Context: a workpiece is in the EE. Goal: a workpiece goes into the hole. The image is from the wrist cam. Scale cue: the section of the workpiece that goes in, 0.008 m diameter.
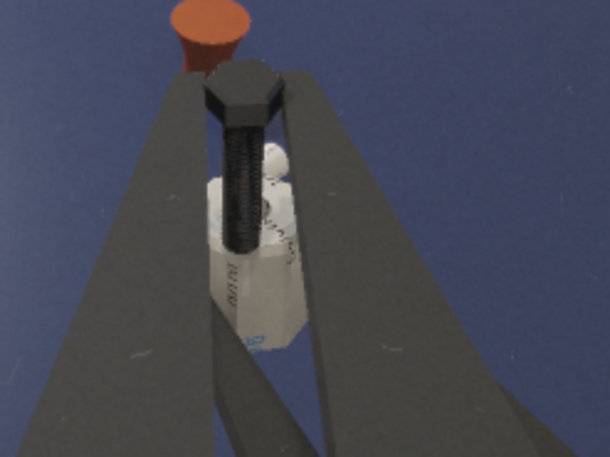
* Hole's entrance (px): (250, 207)
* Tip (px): (241, 241)
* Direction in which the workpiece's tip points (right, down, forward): [0.00, 0.78, 0.63]
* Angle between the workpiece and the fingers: 86°
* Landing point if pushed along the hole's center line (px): (241, 248)
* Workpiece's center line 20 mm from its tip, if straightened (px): (242, 161)
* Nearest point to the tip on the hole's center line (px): (250, 200)
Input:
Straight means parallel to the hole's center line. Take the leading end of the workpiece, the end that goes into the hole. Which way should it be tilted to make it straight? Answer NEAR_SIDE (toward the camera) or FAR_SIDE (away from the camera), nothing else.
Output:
NEAR_SIDE
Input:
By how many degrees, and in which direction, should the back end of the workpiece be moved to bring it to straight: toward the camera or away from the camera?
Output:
4°, away from the camera
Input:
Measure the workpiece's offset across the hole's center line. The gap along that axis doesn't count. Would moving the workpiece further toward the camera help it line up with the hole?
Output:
No
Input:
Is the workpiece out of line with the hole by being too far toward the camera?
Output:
Yes
